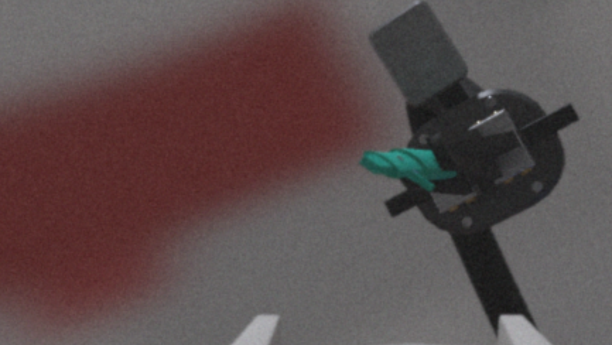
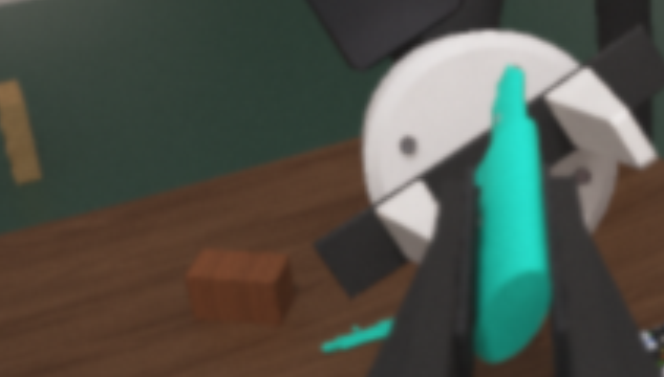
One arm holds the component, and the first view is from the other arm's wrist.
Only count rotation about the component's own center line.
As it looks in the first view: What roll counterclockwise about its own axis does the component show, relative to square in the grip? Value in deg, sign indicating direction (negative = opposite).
29

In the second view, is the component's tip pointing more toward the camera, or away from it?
Away

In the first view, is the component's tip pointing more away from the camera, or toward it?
Toward
